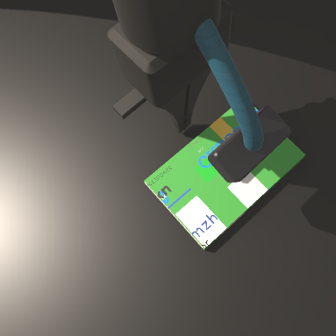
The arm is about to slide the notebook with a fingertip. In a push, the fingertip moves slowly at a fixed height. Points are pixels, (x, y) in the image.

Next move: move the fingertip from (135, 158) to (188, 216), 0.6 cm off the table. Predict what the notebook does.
It slides, and turns counterclockwise by about 30° (seen from above).
